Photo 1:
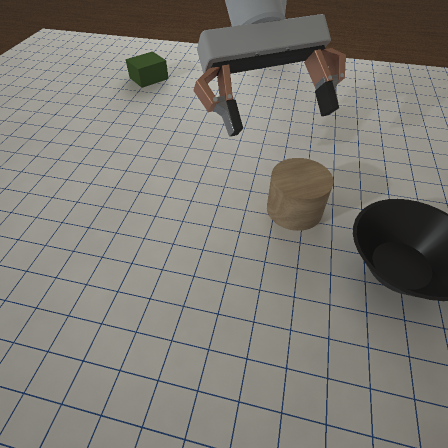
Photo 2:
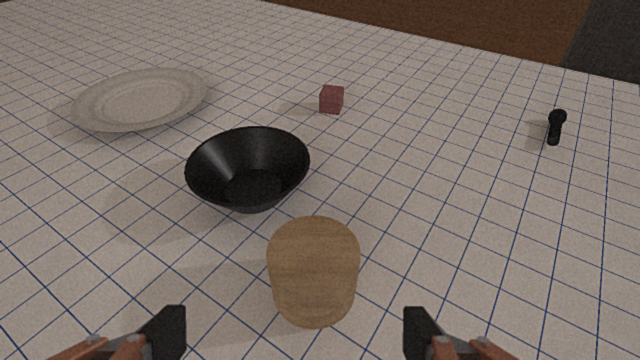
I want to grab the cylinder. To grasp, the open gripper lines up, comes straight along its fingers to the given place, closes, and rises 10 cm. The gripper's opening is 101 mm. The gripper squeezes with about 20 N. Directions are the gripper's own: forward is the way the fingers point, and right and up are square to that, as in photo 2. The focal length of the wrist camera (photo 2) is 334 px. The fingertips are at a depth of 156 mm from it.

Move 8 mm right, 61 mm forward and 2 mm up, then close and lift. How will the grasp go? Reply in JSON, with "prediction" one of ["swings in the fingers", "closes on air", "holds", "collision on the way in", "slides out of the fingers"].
{"prediction": "holds"}
